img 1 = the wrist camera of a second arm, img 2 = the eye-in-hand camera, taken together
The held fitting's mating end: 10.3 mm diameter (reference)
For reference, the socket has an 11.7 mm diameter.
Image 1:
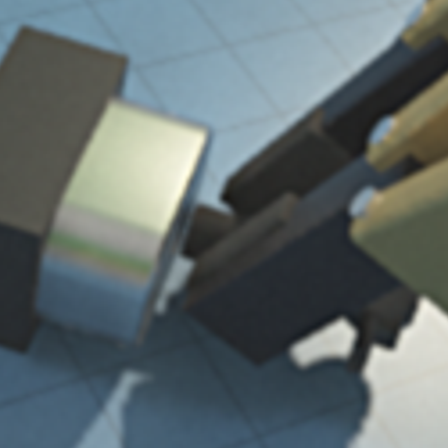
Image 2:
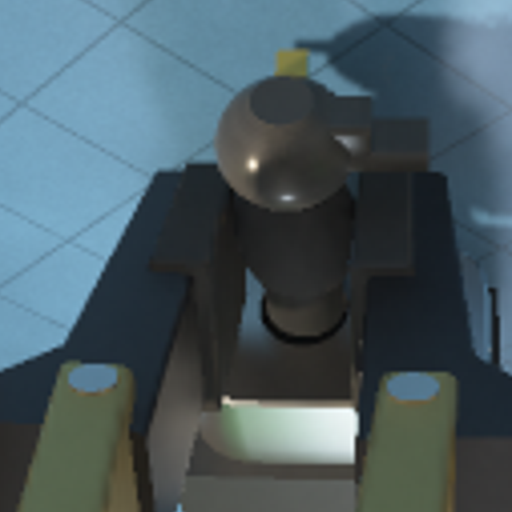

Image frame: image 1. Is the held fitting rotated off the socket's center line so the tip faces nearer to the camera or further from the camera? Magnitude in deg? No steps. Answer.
nearer, 0.1°

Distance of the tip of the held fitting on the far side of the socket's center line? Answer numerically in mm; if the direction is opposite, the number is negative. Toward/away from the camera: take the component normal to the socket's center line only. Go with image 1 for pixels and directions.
-0.5

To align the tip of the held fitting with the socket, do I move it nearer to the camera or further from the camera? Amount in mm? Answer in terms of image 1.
further, 0.5 mm
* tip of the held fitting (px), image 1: (188, 229)
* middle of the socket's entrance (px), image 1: (181, 226)
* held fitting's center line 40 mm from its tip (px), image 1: (408, 303)
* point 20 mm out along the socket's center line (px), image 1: (291, 263)
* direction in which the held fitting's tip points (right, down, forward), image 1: [-0.93, -0.32, 0.18]
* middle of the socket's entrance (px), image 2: (303, 307)
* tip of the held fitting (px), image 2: (306, 304)
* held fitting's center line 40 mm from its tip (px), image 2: (282, 111)
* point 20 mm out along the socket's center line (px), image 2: (292, 221)
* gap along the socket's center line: 1.3 mm
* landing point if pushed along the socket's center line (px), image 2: (306, 309)
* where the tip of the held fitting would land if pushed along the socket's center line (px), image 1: (181, 227)

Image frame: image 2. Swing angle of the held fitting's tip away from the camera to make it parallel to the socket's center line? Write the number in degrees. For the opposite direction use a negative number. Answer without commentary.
0.0
